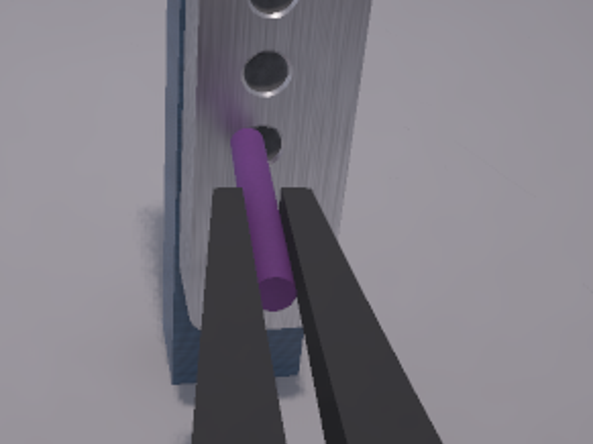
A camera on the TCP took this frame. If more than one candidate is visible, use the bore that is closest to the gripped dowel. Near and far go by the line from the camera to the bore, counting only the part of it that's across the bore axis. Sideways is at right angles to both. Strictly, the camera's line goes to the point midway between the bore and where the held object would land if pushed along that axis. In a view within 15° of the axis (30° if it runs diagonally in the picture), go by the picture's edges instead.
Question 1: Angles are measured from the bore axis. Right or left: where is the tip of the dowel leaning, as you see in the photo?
right
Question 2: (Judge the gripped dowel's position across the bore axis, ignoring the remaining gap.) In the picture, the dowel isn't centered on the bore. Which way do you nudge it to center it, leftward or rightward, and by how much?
Rightward, 2.6 mm
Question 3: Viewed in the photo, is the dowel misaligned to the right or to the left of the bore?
Left
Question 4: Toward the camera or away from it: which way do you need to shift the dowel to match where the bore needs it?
Away
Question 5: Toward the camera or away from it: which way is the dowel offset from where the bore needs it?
Toward
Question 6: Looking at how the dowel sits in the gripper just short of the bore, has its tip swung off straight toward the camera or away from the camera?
Its tip has swung 3° away from the camera.
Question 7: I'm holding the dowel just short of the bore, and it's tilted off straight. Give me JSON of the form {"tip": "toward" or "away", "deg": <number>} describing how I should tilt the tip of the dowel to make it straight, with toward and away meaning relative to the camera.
{"tip": "toward", "deg": 3}
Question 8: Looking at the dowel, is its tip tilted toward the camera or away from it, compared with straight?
away
